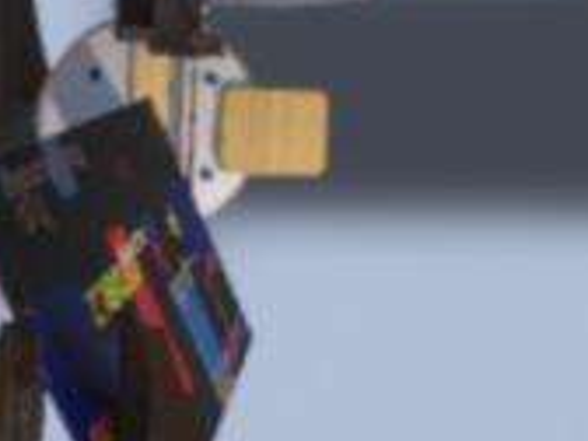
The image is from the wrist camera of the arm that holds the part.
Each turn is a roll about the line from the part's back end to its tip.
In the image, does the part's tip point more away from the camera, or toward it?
Away
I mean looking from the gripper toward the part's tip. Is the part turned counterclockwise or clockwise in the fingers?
Counterclockwise
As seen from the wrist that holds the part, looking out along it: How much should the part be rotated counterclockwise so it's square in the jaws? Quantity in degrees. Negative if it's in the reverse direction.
-26
